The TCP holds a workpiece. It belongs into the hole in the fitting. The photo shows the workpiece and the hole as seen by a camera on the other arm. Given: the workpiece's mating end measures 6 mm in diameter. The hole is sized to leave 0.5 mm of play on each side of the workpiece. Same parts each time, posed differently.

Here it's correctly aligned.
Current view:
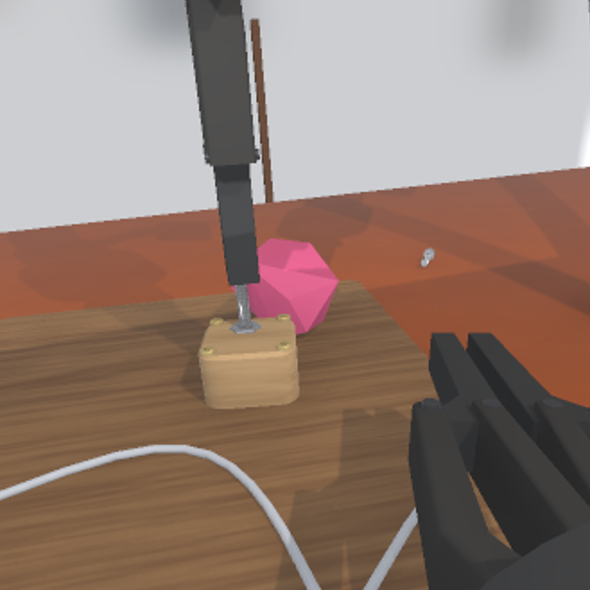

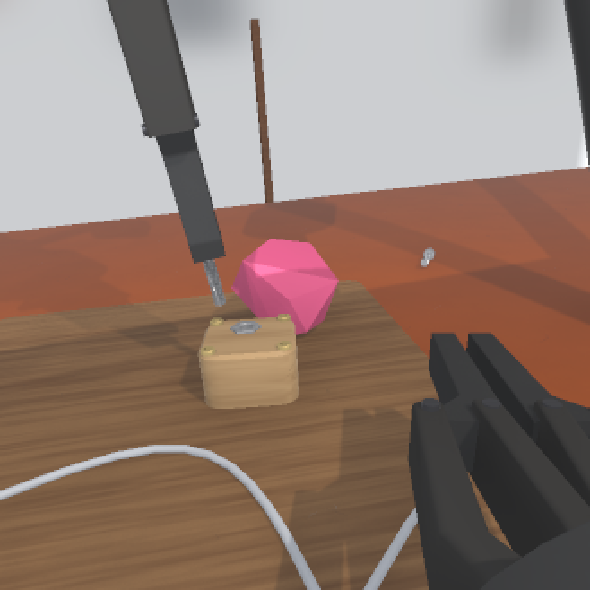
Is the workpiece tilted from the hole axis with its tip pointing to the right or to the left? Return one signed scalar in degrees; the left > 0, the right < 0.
-8
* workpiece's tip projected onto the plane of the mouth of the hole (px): [223, 328]

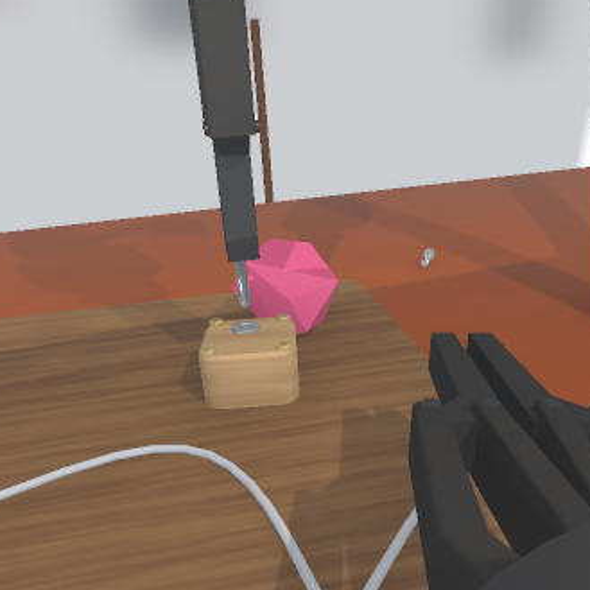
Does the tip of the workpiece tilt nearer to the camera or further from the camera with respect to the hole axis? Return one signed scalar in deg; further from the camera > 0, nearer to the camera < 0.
0
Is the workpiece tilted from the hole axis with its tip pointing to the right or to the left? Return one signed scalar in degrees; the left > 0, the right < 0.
0
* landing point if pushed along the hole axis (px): [247, 322]

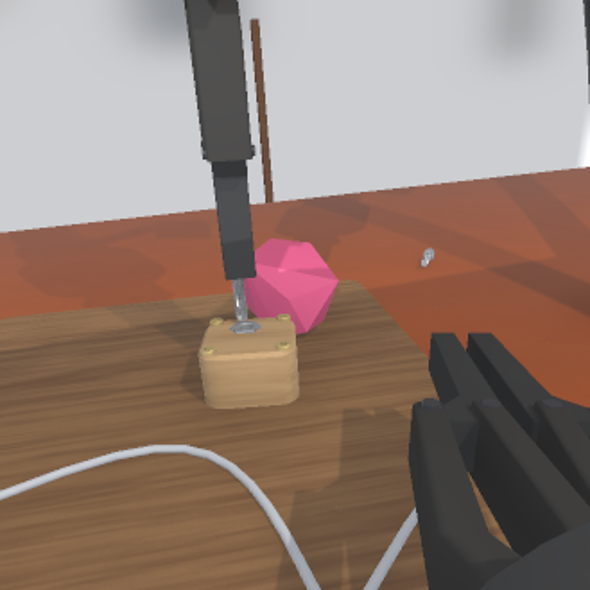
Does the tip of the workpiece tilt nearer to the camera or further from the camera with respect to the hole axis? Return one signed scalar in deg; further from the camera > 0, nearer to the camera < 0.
3
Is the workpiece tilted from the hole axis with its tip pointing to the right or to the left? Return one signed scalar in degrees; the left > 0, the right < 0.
0
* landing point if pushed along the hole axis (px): [242, 321]

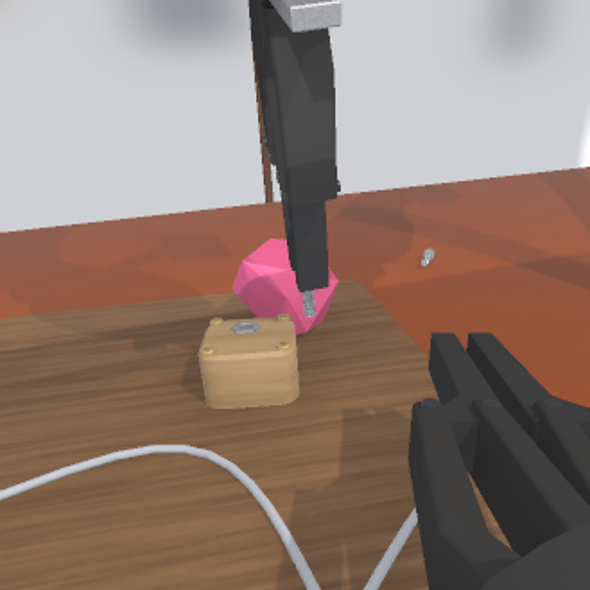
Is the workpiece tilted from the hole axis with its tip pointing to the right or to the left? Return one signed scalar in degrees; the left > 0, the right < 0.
-3
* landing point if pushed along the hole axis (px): [310, 315]

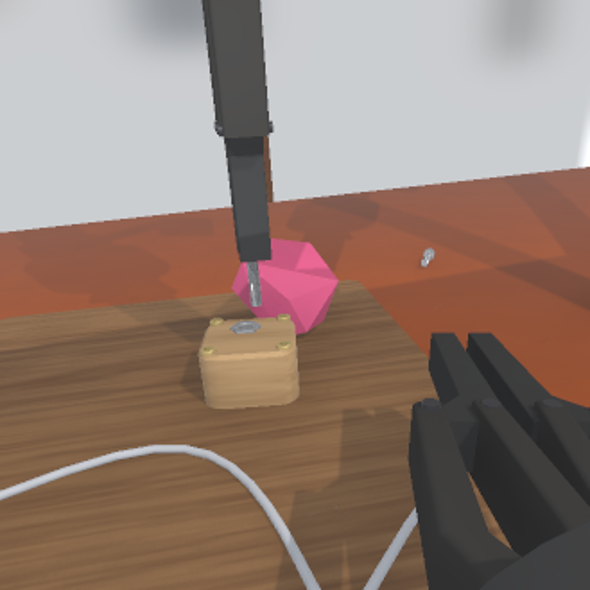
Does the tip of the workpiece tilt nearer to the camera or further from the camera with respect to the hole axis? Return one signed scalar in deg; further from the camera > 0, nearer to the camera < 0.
0
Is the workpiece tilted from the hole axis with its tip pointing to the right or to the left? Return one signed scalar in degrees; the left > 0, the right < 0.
0
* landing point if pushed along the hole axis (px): [258, 322]

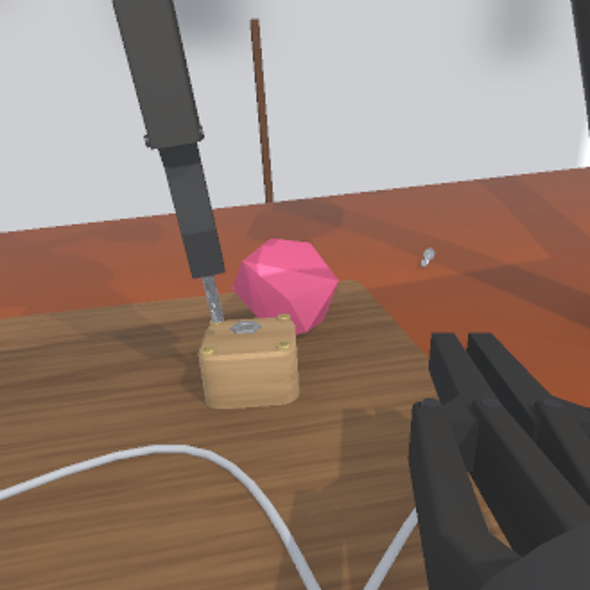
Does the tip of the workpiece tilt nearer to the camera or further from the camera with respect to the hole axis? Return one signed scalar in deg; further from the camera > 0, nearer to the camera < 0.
-1
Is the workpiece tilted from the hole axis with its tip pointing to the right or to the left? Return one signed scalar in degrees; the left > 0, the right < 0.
-5
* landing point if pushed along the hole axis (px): [220, 337]

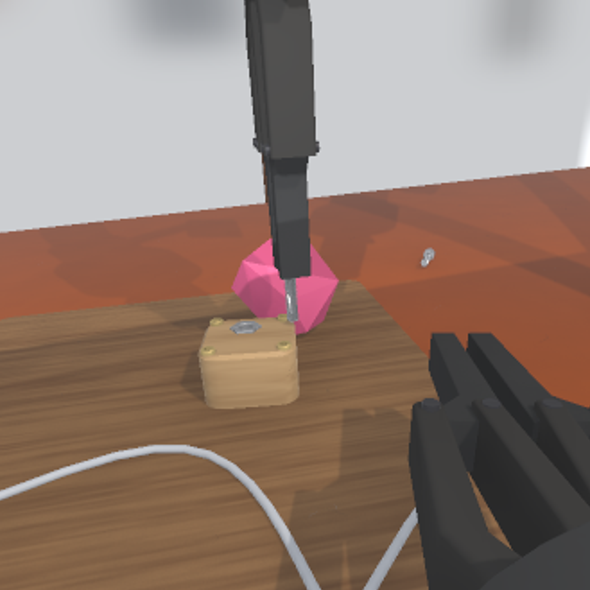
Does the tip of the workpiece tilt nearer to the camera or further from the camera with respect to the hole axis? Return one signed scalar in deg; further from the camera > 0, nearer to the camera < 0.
0
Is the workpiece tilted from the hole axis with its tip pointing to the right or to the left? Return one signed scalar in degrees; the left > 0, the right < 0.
0
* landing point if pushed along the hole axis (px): [293, 322]
